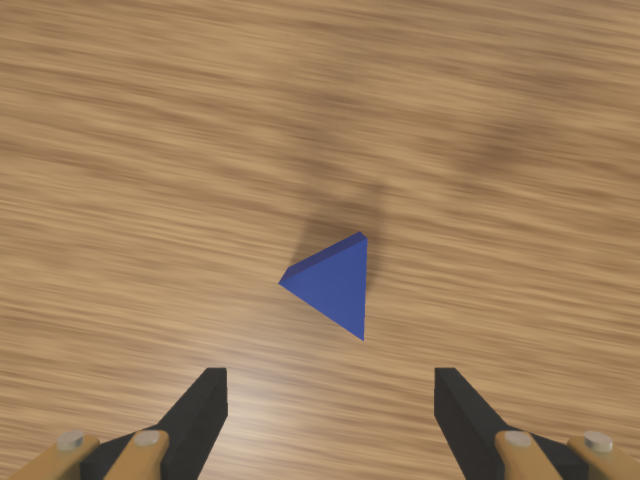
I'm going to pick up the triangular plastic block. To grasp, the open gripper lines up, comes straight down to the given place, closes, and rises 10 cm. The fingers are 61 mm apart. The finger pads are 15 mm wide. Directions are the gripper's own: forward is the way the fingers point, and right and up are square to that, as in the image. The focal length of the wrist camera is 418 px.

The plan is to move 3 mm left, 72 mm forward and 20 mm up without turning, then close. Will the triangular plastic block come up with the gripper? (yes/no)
yes

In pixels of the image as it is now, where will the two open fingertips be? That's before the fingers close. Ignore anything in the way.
(256, 280) and (388, 279)

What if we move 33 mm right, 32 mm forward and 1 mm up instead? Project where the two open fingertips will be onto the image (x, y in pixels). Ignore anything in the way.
(337, 350) and (504, 350)

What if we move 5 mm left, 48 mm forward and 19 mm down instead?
(245, 383) and (392, 383)

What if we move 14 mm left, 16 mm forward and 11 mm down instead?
(197, 401) and (379, 401)

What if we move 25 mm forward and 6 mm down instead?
(244, 377) and (416, 376)

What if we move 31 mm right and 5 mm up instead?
(331, 376) and (541, 376)

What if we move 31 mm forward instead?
(247, 353) and (412, 353)
